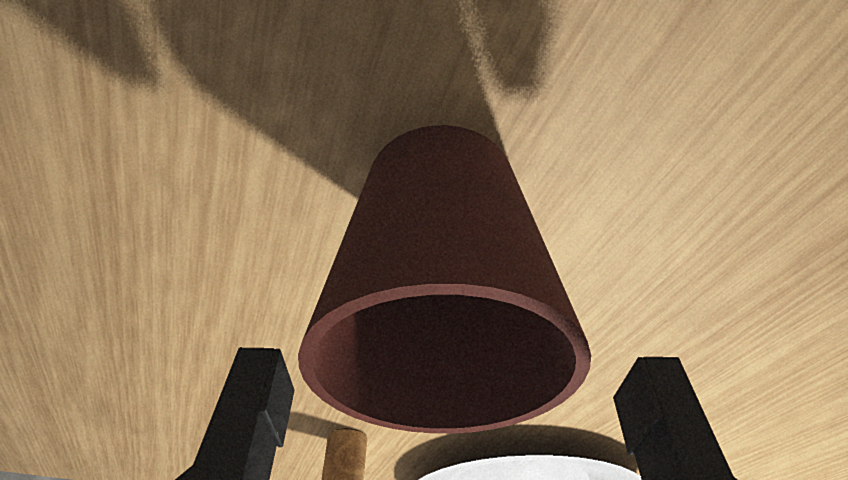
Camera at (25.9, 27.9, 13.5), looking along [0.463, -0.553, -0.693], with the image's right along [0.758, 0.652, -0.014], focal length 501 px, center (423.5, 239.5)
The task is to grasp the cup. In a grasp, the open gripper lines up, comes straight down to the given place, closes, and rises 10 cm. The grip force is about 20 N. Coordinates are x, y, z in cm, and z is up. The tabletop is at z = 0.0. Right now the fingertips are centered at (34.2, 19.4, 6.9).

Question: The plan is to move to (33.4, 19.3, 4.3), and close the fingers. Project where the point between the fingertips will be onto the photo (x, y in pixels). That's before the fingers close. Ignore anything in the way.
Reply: (432, 286)

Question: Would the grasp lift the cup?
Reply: Yes.
